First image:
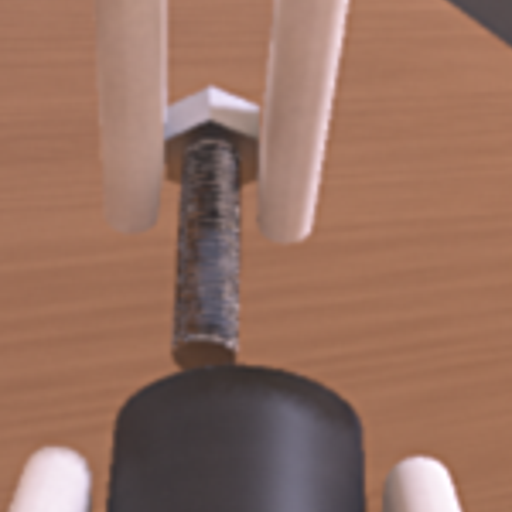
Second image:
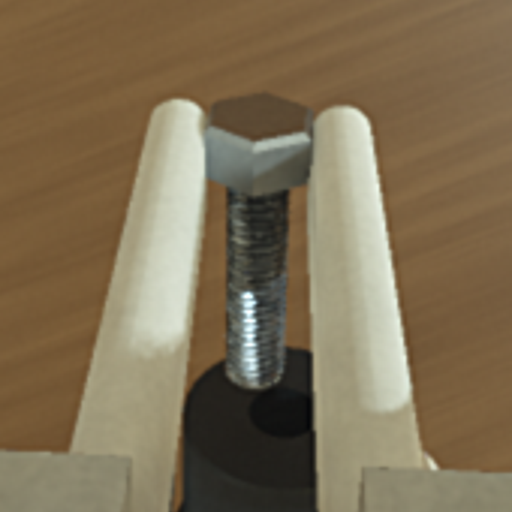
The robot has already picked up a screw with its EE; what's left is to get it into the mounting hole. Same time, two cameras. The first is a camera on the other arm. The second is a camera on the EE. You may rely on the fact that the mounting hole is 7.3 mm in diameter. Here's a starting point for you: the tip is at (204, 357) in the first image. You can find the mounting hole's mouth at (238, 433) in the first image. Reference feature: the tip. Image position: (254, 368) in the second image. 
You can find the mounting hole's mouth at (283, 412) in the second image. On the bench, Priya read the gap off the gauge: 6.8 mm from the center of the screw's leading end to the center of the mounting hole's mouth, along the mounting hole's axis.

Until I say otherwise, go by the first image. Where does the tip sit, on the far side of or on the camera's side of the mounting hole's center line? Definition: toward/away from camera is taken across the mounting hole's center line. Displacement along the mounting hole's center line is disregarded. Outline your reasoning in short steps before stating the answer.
The first image: tip at (204, 357), mounting hole at (238, 433)
The second image: tip at (254, 368), mounting hole at (283, 412)
Let g be the gap along the axis, d the offset away from the first image's camera, and s the offset to the right in the first image
s ≈ -3.2 mm
In the first image it looks 6.6 mm out along the axis: 0.84 g - 0.54 d - 0.01 s = 6.6
In the second image it looks 3.9 mm out along the axis: 0.73 g + 0.69 d + 0.01 s = 3.9
Solving: g = 6.8 mm, d = -1.5 mm
Answer: Camera's side

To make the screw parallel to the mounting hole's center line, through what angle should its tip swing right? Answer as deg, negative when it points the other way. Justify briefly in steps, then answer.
Tip at (204, 357)
20 mm back along its center line: (210, 188)
If it were straight, that would be at (213, 190)
The difference has a component of 2.4 px left
At about 10.37 px/mm, that's 2.4 / 10.37 = 0.2 mm
Its tail end leans asin(0.2 / 20) = 1° that way, so its tip points right
Answer: -1

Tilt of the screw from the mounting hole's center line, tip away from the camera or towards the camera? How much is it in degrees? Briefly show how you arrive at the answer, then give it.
Tip at (204, 357)
20 mm back along its center line: (210, 188)
If it were straight, that would be at (213, 190)
The difference has a component of 1.1 px towards the camera
At about 7.32 px/mm, that's 1.1 / 7.32 = 0.2 mm
Its tail end leans asin(0.2 / 20) = 1° that way, so its tip points away from the camera
Answer: Away, 1°
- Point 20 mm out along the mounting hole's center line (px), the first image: (243, 255)
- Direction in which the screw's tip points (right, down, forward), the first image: [-0.02, 0.84, -0.55]
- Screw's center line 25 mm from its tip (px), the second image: (259, 153)
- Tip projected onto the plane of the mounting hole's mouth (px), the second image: (252, 420)
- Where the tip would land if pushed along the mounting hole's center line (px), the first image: (201, 423)
